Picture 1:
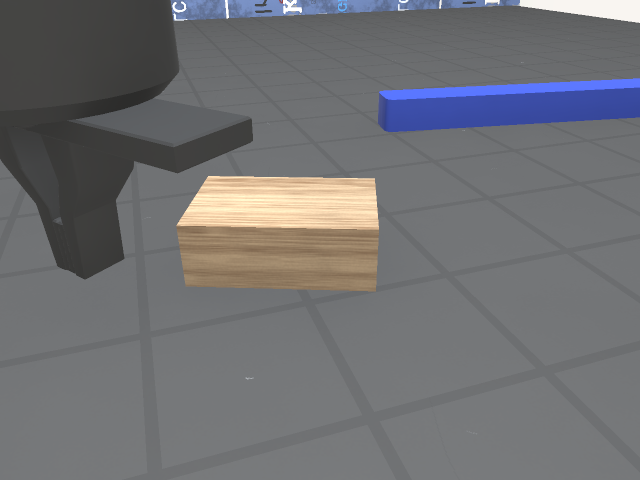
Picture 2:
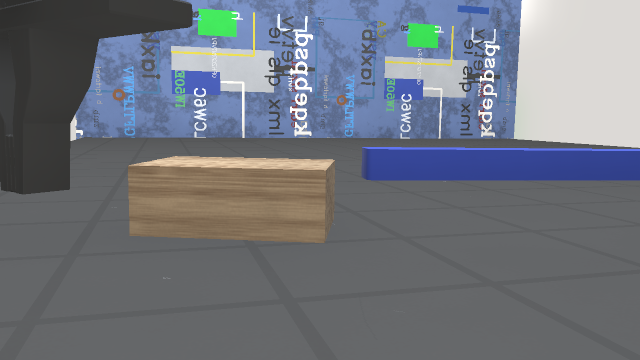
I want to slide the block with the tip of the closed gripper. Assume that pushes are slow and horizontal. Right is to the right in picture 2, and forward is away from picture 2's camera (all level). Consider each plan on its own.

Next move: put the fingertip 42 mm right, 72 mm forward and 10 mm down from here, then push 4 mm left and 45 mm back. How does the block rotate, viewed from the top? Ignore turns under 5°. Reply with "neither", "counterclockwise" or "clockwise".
counterclockwise

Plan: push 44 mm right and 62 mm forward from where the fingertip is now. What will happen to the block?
It slides, and turns clockwise by about 25° (seen from above).

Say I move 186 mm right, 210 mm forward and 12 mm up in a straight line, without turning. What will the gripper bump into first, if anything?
The block
